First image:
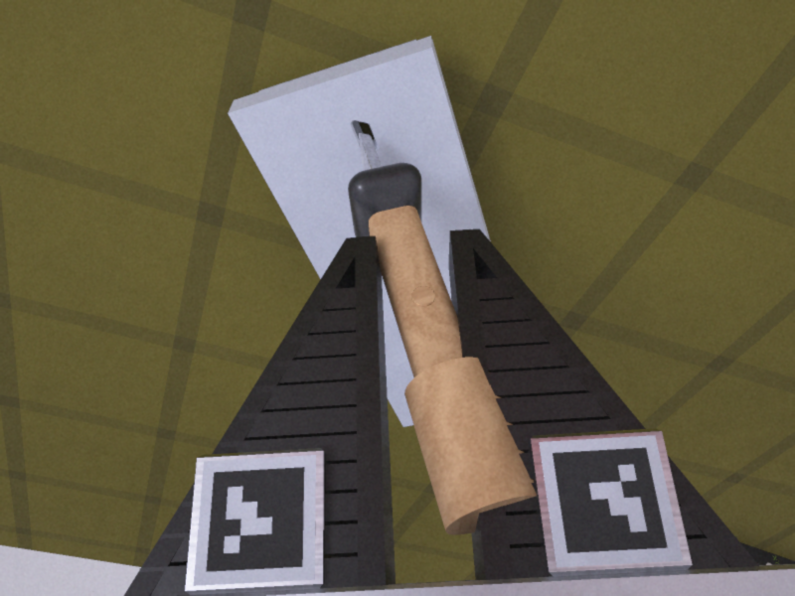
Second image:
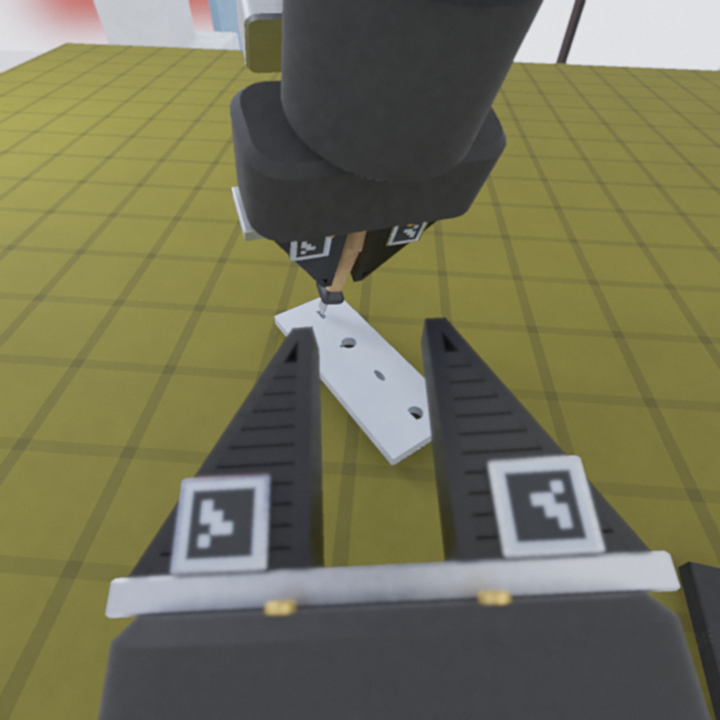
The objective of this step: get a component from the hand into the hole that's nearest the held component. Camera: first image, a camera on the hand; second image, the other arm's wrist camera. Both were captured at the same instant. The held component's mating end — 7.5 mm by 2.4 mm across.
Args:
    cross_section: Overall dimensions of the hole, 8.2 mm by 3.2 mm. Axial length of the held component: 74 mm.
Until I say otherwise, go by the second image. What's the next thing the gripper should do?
Tilt the component's rear end 18° to the left and 9° further from the camera, pivoting on its tip. Twist it 15° anticlockwise, as seen from its rear end. Then push it straight in.
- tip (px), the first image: x=365, y=145
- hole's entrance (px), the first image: x=366, y=138
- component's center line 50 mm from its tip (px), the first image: x=441, y=363
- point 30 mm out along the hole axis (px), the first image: x=356, y=229
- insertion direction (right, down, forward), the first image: [0.02, -0.69, 0.72]
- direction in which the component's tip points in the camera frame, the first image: [-0.26, -0.81, 0.53]
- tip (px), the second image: x=321, y=309
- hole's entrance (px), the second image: x=321, y=314
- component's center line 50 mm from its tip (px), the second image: x=350, y=245
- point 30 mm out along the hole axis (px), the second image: x=319, y=271
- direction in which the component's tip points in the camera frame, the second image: [-0.34, 0.52, 0.78]
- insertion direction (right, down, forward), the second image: [-0.02, 0.66, 0.75]
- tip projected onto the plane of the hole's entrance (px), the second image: x=321, y=314
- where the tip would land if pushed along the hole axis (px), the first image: x=366, y=137
